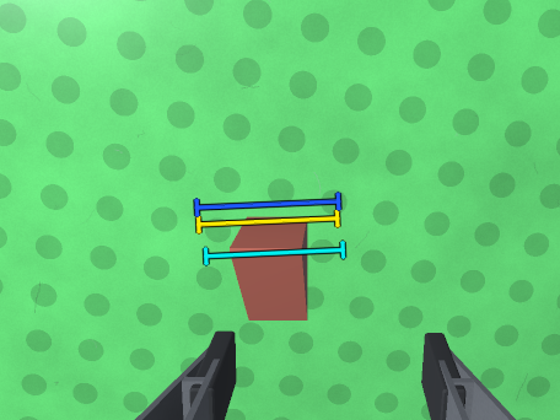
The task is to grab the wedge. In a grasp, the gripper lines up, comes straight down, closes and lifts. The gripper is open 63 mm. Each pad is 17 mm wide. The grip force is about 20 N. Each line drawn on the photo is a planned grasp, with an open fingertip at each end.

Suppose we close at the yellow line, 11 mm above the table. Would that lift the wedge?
Yes
